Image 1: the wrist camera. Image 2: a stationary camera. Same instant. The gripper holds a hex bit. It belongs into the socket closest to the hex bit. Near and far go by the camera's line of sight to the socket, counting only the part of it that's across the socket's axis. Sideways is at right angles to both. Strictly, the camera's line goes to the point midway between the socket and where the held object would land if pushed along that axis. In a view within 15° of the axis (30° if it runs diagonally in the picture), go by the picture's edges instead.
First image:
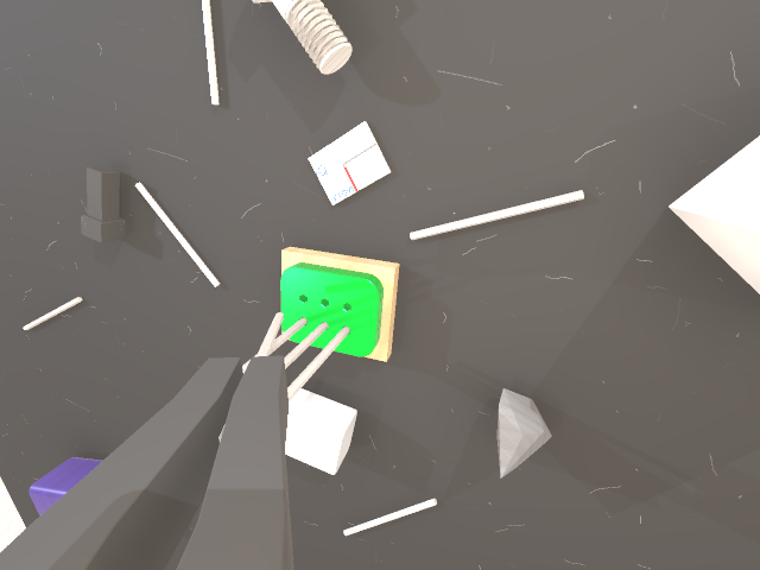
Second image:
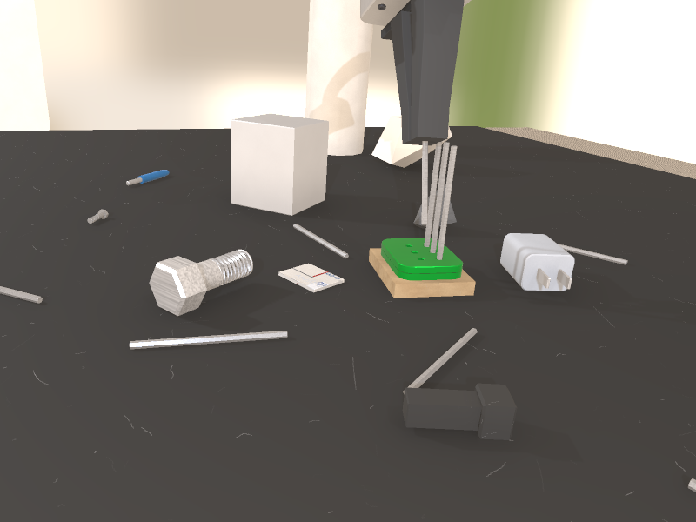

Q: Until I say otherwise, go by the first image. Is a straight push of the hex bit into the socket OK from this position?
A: Not yet. Tilt the hex bit's rear end 14° up in the image and 15° away from the camera, pivoting on its tip. Roll it 4° clockwise, as seen from its rear end. Then push it straight in.
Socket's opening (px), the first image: [303, 299]
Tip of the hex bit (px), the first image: [279, 315]
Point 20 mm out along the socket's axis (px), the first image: [281, 314]
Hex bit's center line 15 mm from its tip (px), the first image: [272, 332]
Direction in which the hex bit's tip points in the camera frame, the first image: [-0.06, -0.34, 0.94]
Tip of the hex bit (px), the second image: [424, 224]
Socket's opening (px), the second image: [420, 258]
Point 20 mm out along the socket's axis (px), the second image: [424, 226]
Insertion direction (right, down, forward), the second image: [-0.06, 0.93, 0.37]
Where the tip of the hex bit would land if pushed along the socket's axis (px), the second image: [420, 258]
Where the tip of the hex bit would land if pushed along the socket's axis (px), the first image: [303, 299]
